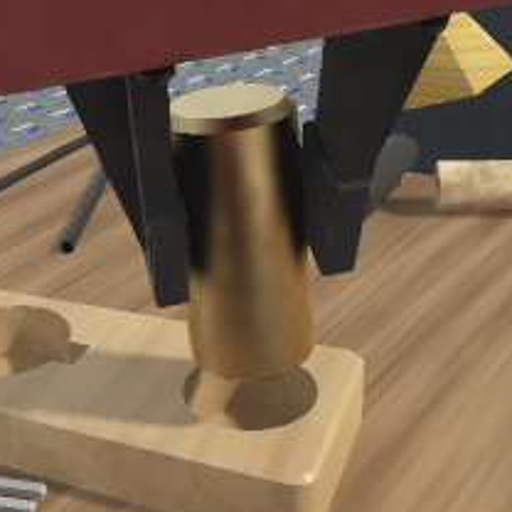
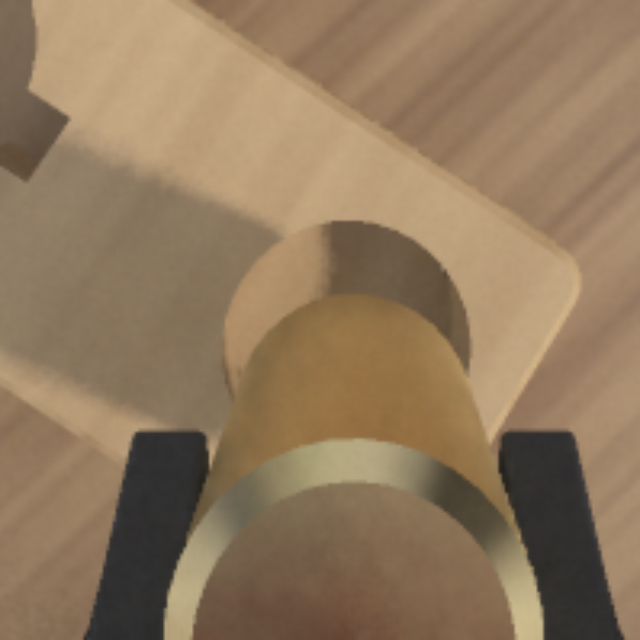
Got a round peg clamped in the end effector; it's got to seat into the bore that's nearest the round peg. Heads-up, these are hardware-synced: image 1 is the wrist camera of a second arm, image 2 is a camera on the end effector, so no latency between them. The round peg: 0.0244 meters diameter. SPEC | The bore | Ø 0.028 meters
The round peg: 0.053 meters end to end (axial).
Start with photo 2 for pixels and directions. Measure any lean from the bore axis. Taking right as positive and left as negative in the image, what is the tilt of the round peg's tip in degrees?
4°
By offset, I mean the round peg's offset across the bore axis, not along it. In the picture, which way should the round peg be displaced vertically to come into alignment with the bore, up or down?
Up
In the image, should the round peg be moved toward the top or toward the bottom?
Top
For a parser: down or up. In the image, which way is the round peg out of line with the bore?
down
